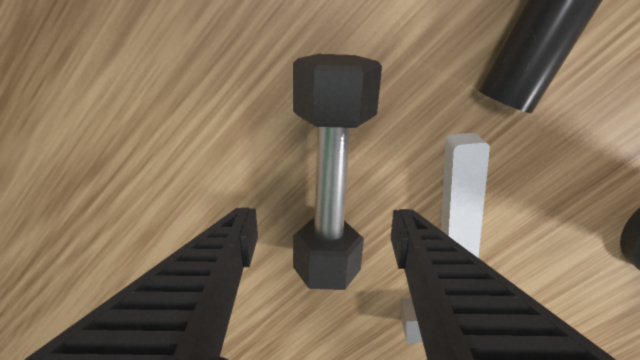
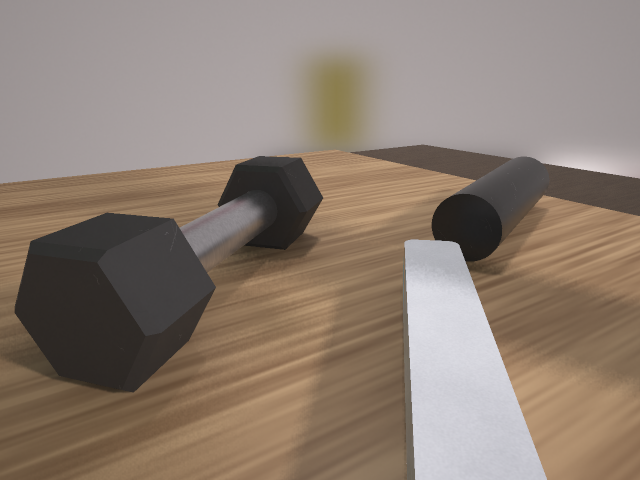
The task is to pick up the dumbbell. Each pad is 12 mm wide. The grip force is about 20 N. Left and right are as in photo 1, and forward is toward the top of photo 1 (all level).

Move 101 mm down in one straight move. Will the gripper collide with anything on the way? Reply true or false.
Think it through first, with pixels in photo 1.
Path of the gripper's tip: (324, 223) to (325, 128)
Height above the table: 172 mm to 71 mm
Nothing is in the way.
Answer: false
